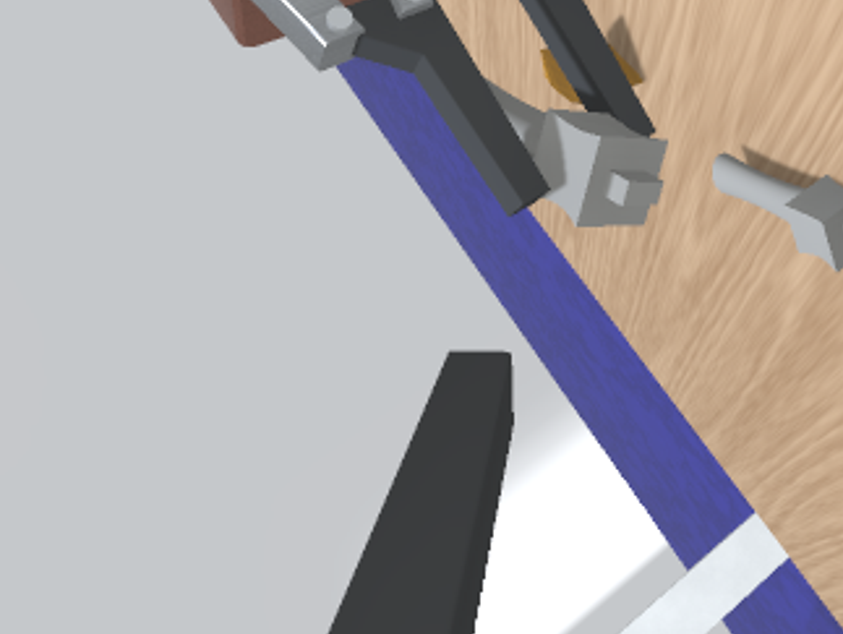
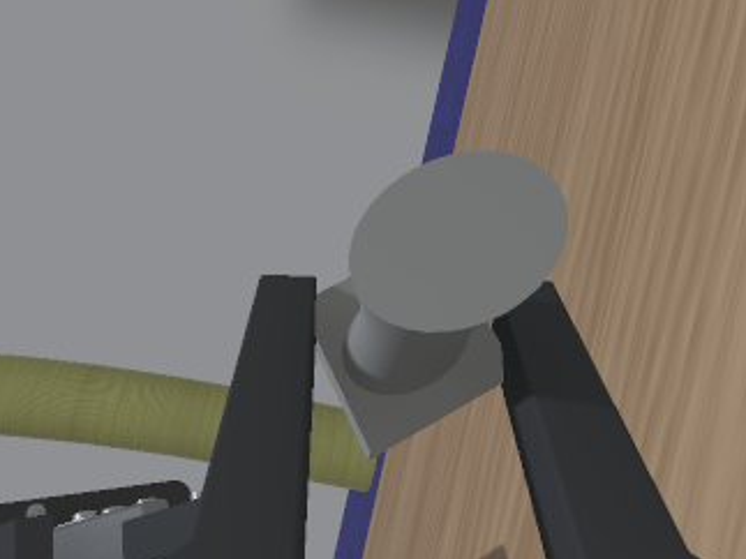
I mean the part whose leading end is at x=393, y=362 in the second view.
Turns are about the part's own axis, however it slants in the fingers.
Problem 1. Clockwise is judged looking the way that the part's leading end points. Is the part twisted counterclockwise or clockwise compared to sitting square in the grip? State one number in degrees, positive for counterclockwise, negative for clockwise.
28.2
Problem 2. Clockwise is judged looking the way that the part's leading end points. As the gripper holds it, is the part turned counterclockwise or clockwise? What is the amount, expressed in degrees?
counterclockwise, 28.2°
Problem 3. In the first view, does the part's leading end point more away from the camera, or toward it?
toward
